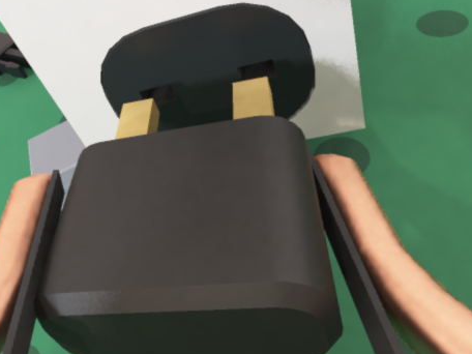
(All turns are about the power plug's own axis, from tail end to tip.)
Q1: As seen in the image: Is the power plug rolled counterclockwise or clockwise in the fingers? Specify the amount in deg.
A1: counterclockwise, 15°
